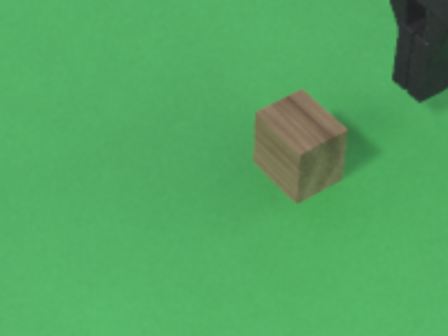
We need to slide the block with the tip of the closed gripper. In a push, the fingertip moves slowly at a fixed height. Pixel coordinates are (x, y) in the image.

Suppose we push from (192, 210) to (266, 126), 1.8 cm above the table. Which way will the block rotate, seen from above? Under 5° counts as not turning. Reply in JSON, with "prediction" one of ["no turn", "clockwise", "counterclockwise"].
{"prediction": "clockwise"}
